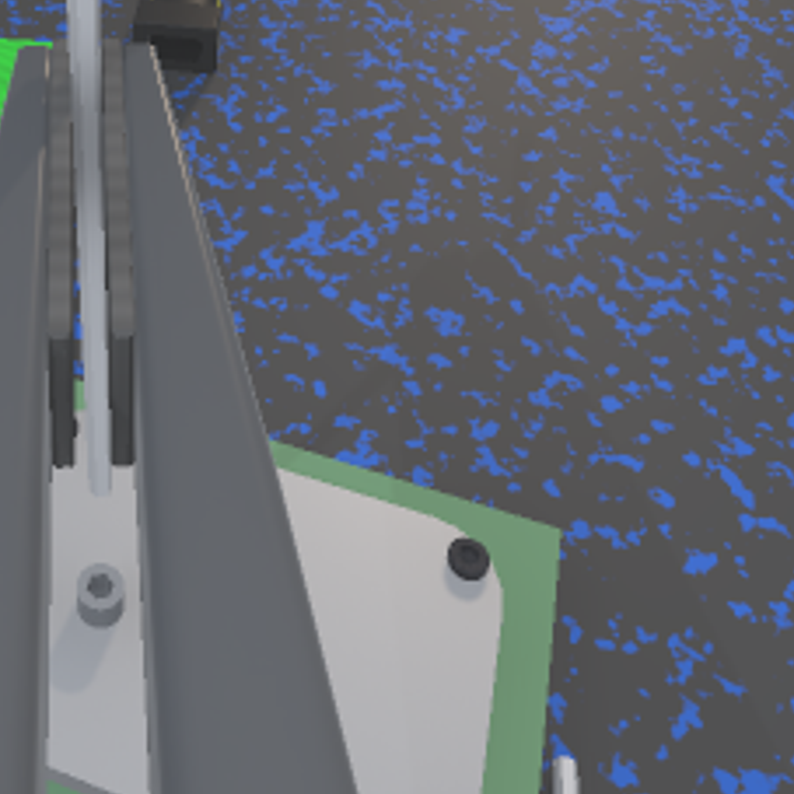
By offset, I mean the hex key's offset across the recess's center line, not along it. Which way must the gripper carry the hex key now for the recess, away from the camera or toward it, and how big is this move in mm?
Away from the camera, 3 mm.
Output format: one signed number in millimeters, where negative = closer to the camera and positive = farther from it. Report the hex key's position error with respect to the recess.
-3
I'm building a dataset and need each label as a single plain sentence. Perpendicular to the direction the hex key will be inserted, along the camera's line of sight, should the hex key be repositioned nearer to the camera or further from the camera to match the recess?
It should be repositioned further from the camera.
